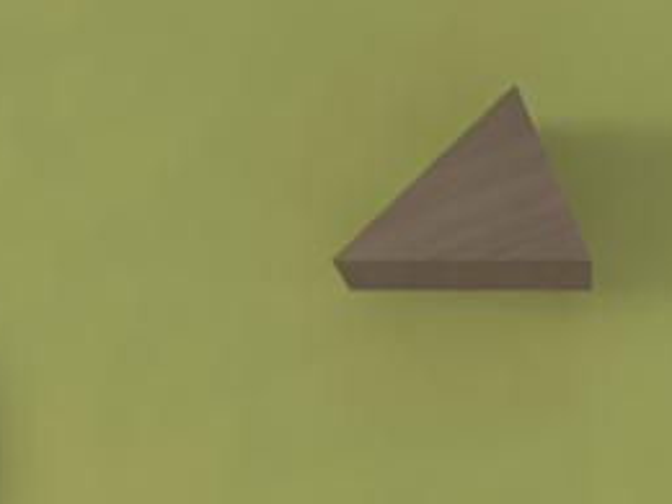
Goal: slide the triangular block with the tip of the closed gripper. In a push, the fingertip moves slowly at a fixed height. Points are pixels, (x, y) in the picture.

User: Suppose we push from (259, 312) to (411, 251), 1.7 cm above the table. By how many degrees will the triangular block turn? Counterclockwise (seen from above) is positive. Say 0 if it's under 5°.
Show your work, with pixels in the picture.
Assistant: In the picture, it goes mostly right.
The center of mass is at (483, 218).
The push's line passes through the center of mass.
Pushing right, through the center of mass, slides it with almost no turn.
Answer: 0
